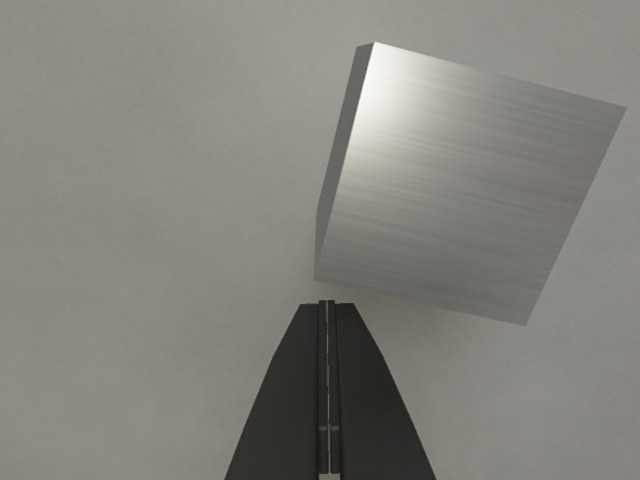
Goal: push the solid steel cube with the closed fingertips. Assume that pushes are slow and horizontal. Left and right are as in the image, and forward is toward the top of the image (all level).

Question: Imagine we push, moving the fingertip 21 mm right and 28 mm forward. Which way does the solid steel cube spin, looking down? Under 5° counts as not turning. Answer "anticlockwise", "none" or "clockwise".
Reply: anticlockwise
